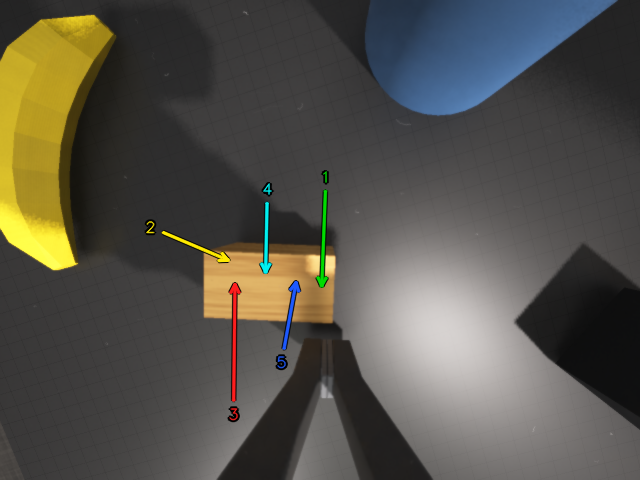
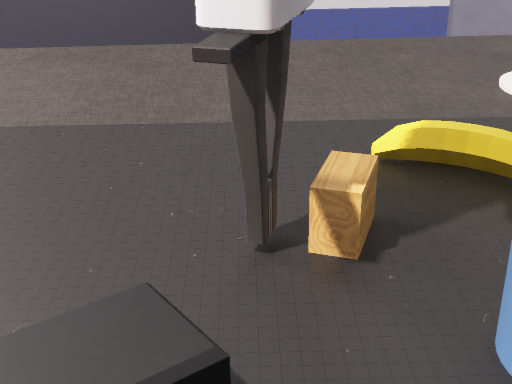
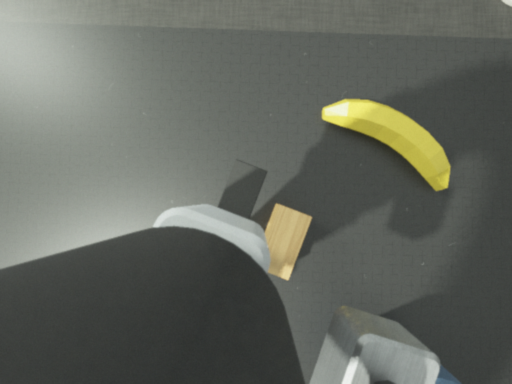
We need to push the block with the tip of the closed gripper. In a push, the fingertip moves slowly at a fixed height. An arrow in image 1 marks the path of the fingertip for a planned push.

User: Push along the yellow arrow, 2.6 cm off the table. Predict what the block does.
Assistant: It slides along with almost no turn.
